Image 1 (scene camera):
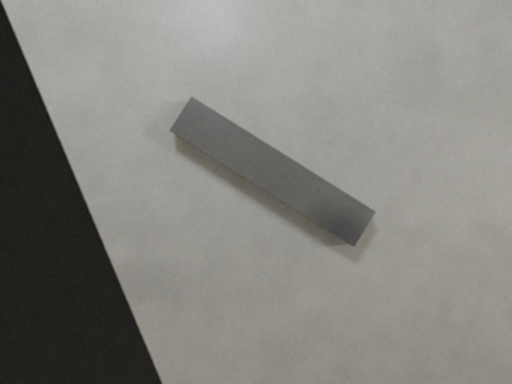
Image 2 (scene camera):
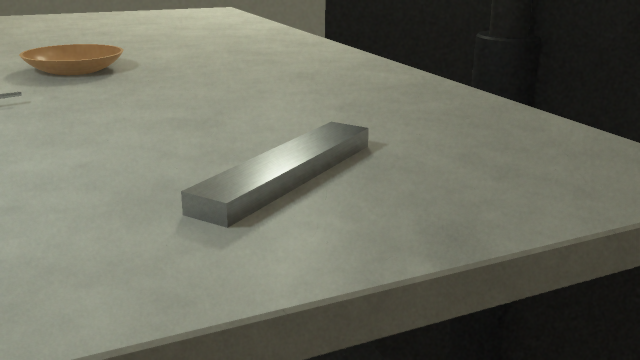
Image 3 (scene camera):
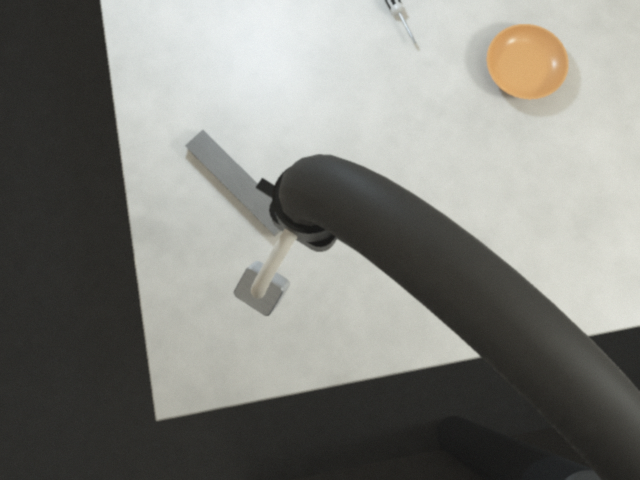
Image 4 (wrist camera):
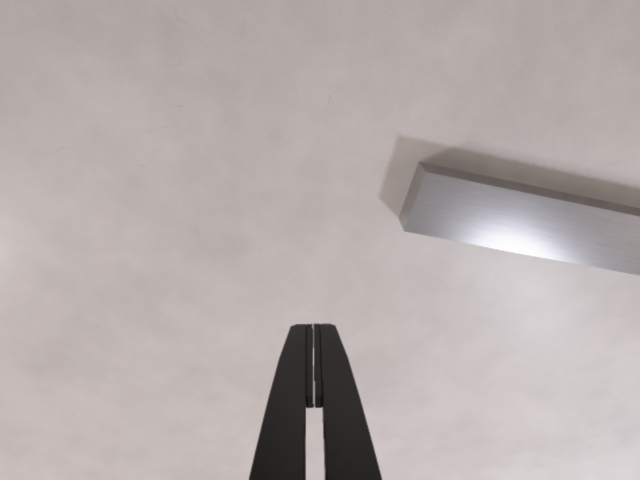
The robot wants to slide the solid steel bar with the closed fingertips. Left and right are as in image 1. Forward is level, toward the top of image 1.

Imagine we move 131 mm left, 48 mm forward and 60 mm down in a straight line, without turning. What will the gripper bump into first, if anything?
Nothing
